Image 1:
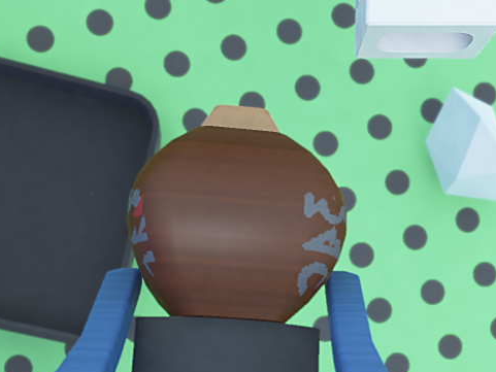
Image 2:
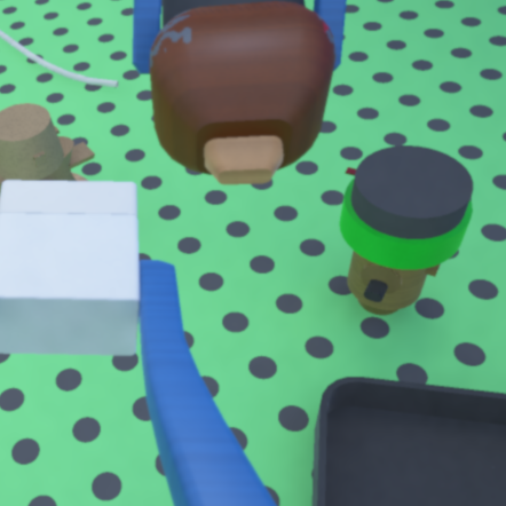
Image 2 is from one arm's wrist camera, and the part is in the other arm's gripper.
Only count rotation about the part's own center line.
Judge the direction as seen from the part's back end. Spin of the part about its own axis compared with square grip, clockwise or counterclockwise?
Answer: Clockwise
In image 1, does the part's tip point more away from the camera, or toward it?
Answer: Away
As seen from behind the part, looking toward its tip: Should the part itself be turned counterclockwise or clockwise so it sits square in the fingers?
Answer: Counterclockwise
